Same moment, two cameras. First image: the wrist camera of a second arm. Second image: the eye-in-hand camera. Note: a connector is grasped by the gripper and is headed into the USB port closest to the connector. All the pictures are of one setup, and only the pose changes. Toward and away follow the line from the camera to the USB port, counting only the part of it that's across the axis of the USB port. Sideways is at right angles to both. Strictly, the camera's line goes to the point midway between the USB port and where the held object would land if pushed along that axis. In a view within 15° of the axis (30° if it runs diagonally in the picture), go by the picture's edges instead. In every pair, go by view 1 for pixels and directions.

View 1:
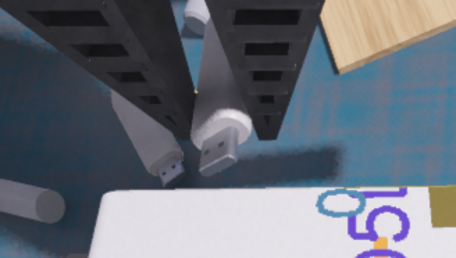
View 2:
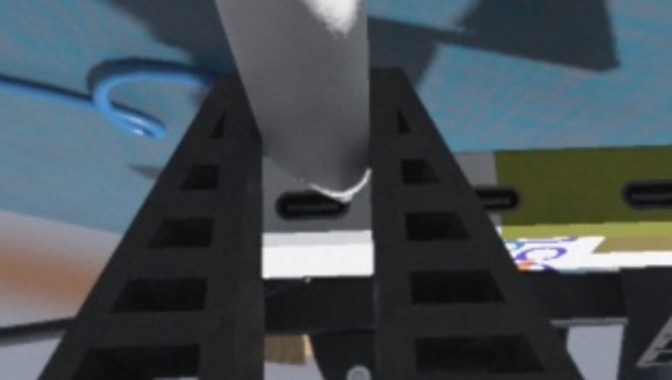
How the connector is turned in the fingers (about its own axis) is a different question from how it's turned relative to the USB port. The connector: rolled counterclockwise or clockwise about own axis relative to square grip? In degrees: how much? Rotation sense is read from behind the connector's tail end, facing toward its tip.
clockwise, 31°
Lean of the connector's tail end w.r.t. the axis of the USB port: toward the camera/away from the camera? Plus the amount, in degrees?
0°
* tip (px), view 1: (217, 167)
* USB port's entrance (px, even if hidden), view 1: (202, 203)

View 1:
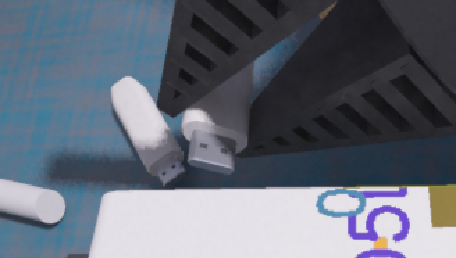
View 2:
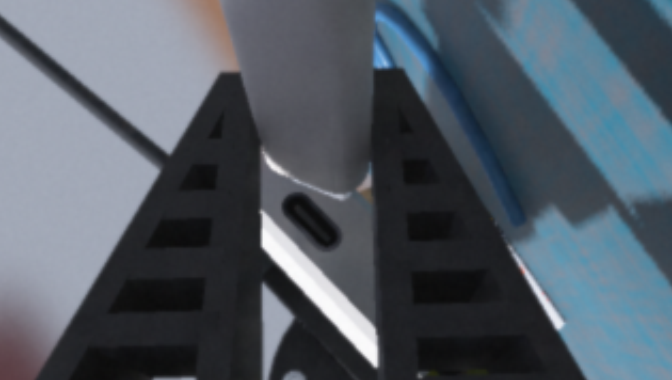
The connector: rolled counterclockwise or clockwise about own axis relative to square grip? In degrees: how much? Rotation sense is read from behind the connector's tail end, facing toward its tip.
clockwise, 25°
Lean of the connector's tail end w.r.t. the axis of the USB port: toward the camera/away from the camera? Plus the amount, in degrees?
0°
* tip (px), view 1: (211, 167)
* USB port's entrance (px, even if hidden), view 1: (202, 203)

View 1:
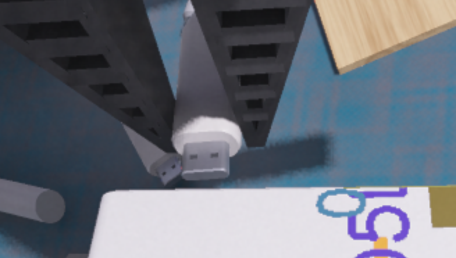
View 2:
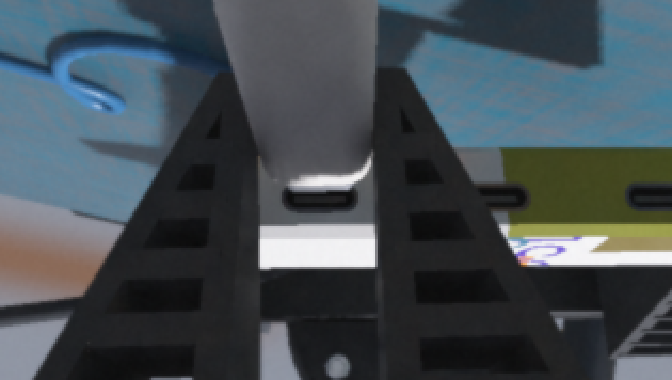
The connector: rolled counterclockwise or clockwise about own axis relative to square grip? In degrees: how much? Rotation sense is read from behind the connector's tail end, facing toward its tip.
0°
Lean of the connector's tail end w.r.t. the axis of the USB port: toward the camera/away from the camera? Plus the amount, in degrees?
away, 3°
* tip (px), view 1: (205, 175)
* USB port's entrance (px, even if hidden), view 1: (202, 203)

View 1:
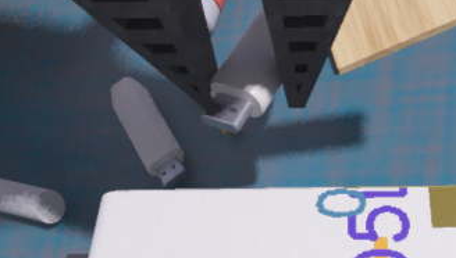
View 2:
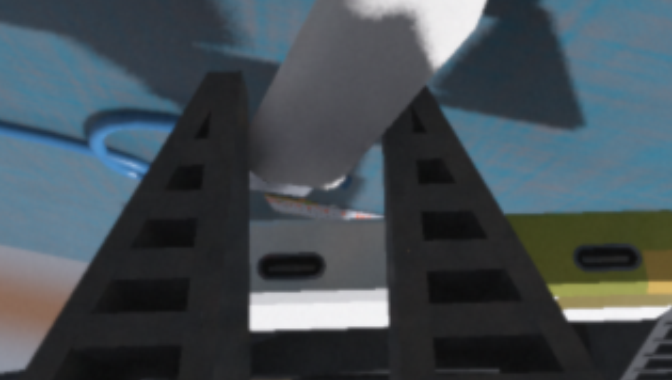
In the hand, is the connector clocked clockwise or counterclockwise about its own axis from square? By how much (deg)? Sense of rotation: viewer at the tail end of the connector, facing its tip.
0°
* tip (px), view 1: (219, 124)
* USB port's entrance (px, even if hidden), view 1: (202, 203)

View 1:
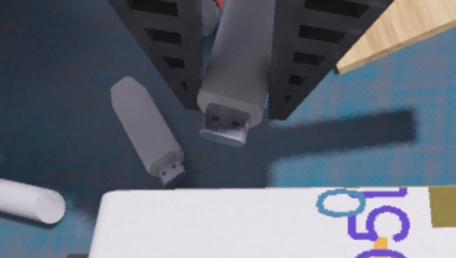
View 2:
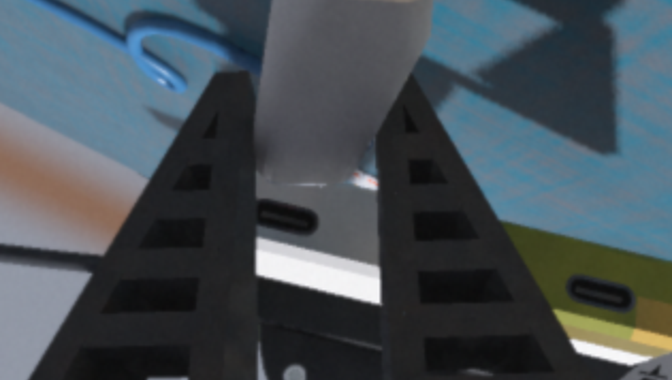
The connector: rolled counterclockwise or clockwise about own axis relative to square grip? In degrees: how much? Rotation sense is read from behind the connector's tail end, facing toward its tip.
0°
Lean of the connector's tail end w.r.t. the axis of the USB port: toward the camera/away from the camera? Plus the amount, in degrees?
toward, 3°
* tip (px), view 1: (221, 139)
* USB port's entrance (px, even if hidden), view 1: (202, 203)

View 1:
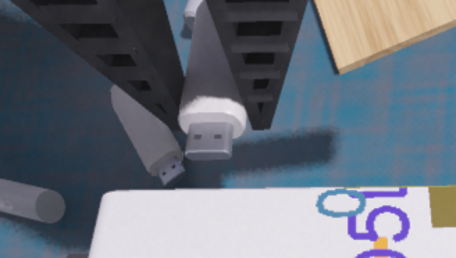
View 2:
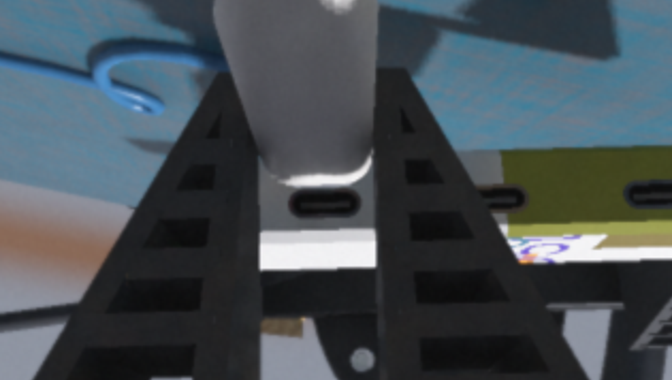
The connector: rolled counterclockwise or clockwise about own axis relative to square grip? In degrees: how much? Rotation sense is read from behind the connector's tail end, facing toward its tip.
0°
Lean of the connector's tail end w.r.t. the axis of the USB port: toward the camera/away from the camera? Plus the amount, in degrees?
0°
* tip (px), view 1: (207, 156)
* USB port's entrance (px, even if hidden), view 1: (202, 203)
